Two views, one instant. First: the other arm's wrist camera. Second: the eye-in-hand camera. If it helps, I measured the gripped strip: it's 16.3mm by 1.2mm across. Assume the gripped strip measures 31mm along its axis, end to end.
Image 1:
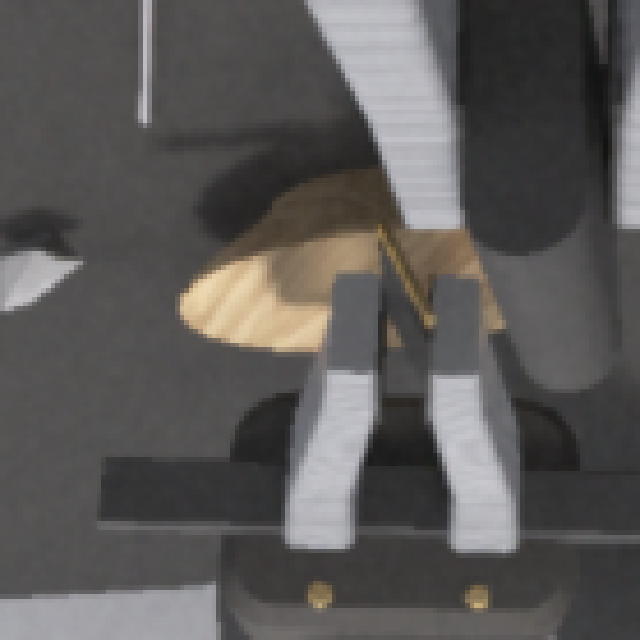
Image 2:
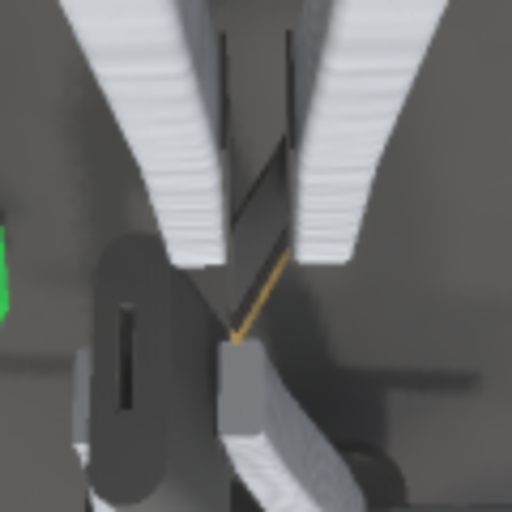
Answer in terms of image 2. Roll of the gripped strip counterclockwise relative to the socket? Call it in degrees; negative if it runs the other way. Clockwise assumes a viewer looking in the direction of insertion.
-27

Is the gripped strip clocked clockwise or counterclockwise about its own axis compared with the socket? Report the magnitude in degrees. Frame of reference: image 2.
27 degrees clockwise

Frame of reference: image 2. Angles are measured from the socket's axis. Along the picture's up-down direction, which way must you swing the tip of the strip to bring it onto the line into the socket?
Upward

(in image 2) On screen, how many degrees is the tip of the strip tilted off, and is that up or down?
4°, down

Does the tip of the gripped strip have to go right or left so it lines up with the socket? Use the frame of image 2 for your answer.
Left

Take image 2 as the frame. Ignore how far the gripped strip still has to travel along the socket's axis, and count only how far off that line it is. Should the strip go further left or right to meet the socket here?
left

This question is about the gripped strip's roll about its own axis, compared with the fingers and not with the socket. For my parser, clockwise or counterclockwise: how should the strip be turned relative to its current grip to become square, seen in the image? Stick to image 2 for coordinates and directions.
counterclockwise

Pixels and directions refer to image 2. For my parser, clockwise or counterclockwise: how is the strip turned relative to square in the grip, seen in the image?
clockwise

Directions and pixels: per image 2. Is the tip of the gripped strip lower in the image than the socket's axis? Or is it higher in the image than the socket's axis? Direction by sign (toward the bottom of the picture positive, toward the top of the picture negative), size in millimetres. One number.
-2

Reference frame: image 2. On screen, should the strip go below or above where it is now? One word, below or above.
below

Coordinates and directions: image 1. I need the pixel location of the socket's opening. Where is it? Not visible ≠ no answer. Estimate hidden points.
(572, 219)

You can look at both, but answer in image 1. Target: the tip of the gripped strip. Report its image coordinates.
(406, 267)

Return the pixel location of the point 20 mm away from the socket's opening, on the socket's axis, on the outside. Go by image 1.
(590, 286)

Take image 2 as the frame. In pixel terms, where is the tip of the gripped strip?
(261, 298)

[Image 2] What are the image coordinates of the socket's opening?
(125, 355)

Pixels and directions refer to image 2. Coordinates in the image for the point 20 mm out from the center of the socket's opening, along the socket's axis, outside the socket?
(79, 306)

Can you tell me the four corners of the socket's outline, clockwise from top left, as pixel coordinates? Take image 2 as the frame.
(120, 304), (133, 303), (130, 407), (116, 409)

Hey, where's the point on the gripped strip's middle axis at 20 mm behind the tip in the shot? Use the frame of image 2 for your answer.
(259, 228)

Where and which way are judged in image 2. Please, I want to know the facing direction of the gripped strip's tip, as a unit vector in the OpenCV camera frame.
[0.02, 0.52, 0.86]

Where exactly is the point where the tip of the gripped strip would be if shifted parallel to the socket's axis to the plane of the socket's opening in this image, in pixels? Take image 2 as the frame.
(280, 330)

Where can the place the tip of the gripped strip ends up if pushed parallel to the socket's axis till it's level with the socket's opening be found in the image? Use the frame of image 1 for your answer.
(384, 223)
